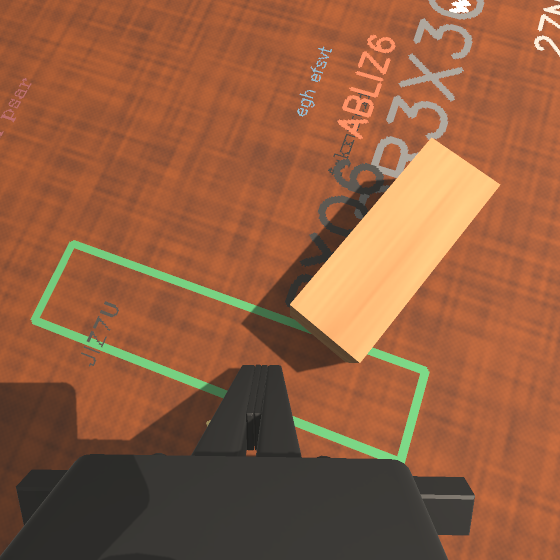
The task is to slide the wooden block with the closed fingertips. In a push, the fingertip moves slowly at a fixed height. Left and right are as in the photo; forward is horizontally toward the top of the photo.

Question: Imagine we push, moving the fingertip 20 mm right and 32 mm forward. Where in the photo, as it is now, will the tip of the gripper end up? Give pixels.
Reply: (316, 291)

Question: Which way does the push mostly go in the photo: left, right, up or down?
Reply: up

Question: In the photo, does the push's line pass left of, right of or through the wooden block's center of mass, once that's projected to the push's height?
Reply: Left of it

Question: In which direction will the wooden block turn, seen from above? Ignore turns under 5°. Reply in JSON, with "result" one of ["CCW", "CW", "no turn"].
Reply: {"result": "CW"}

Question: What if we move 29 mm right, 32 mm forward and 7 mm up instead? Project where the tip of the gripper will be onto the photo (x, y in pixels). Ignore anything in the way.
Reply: (341, 288)
